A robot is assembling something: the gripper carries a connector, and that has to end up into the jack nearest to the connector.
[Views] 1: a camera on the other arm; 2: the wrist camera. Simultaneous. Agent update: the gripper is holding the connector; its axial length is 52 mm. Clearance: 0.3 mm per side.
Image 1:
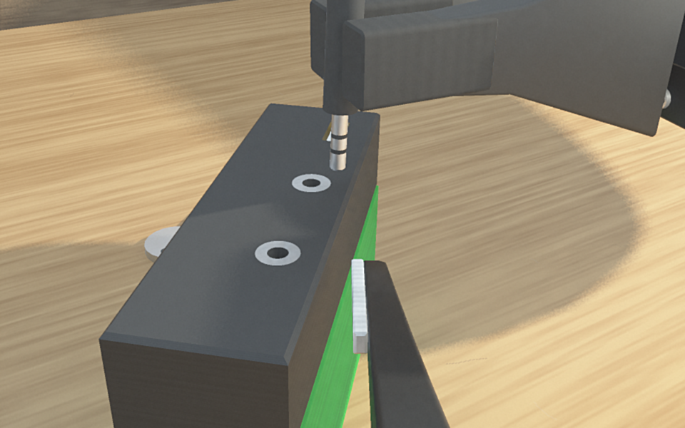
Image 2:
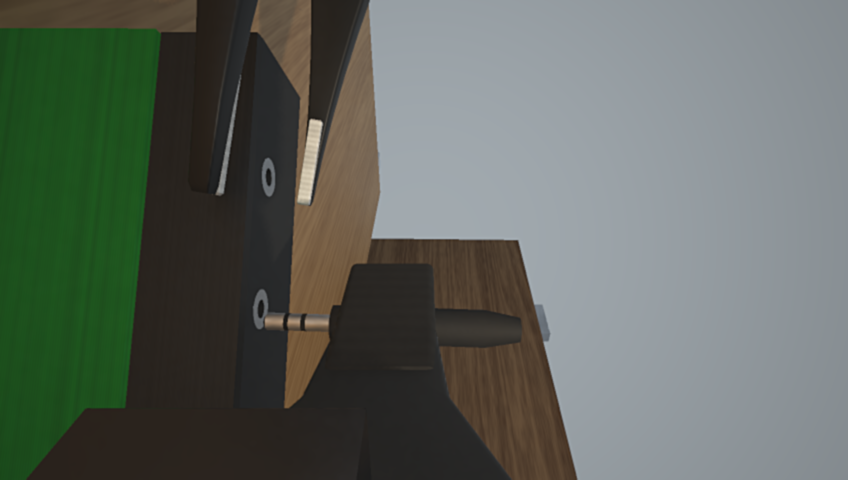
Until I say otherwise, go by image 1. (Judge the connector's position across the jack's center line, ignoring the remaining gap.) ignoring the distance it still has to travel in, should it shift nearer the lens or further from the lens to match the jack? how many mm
nearer the lens, 1 mm
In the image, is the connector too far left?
No
